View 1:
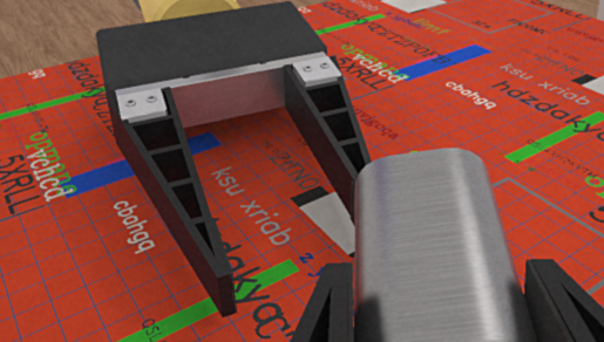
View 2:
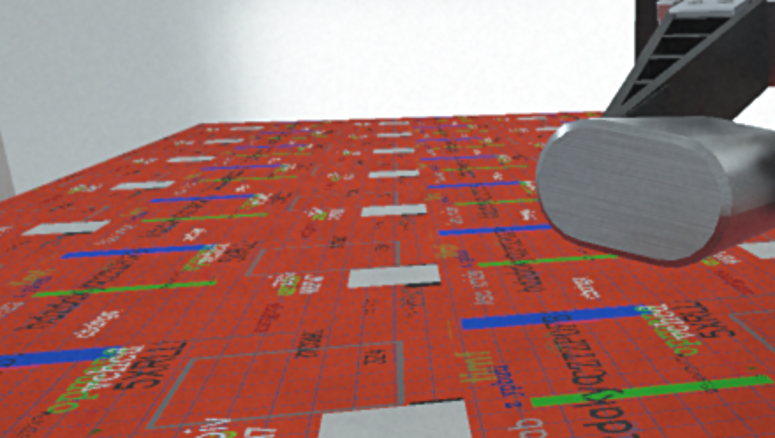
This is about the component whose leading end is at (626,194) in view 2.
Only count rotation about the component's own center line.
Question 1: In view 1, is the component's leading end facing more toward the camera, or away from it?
away
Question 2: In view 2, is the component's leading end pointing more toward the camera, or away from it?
toward
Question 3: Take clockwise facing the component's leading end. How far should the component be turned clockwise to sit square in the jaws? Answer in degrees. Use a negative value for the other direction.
-9
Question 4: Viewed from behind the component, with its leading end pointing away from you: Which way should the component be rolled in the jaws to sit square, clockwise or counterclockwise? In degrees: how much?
9 degrees clockwise
